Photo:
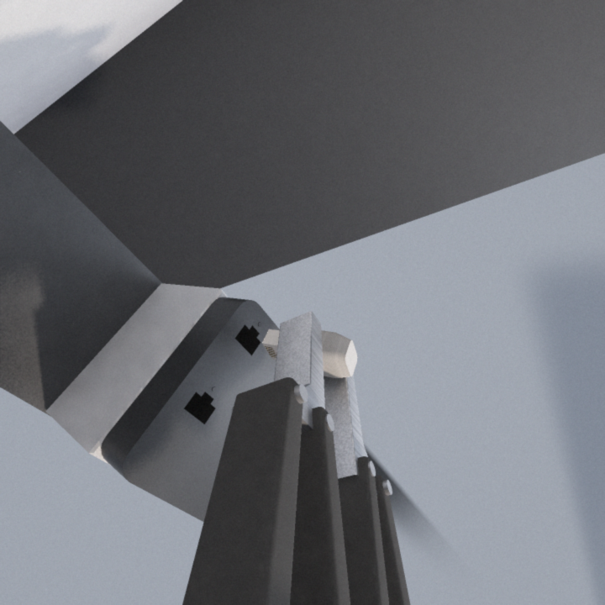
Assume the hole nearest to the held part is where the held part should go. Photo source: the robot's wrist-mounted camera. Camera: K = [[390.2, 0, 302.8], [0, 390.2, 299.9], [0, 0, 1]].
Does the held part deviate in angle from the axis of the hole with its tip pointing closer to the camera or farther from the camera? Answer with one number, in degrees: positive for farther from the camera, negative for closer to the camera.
-18
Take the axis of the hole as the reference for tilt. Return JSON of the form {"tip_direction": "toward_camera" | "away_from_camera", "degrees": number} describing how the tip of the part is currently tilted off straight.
{"tip_direction": "toward_camera", "degrees": 18}
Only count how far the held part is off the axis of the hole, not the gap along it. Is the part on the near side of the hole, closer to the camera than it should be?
No
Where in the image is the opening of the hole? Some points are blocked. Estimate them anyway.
(248, 340)
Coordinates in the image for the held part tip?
(269, 344)
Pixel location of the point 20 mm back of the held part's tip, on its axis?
(316, 352)
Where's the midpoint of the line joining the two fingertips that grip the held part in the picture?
(318, 346)
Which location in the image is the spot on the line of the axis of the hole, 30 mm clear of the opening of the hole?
(300, 352)
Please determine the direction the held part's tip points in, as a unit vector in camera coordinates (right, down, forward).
[-0.90, -0.10, 0.42]
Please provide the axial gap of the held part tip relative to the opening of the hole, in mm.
12.0
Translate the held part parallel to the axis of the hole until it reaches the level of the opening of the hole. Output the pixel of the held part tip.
(250, 340)
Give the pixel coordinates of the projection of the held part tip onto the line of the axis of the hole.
(267, 344)
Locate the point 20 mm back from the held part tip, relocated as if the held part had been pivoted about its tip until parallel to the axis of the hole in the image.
(306, 352)
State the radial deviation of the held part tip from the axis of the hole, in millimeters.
1.2
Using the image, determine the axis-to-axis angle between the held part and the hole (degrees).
18
